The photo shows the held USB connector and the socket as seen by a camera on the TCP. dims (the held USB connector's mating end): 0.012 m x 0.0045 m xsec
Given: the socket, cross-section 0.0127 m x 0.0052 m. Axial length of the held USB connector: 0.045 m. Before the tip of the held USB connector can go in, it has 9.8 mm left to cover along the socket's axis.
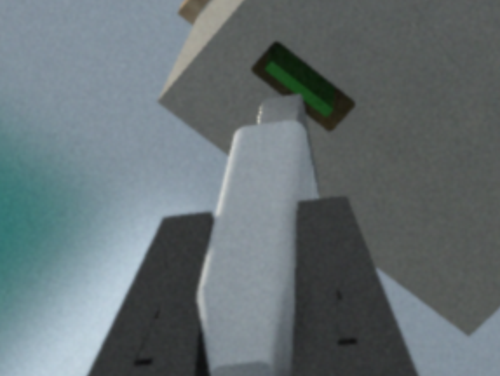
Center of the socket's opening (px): [303, 86]
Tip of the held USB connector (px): [291, 143]
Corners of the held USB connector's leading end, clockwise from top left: [261, 98], [301, 92], [320, 186], [281, 191]
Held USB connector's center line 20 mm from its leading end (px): [278, 242]
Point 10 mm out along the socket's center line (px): [298, 120]
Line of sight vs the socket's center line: 22 deg
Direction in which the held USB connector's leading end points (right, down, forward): [0.03, -0.41, 0.91]
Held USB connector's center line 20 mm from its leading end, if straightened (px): [277, 231]
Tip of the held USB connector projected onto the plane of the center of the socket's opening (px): [297, 109]

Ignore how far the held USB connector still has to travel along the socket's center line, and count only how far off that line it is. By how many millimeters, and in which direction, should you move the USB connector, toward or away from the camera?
3 mm toward the camera

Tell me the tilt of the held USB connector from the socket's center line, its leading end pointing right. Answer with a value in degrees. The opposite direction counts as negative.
-1

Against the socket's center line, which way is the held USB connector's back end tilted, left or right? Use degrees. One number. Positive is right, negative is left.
+1

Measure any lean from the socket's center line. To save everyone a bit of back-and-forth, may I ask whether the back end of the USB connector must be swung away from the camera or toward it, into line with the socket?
Toward

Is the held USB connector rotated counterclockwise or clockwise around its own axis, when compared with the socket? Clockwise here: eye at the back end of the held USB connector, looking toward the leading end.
Clockwise

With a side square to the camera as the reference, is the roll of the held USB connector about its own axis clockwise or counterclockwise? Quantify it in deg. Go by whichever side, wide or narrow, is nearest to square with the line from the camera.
17 deg counterclockwise
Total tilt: 3 deg
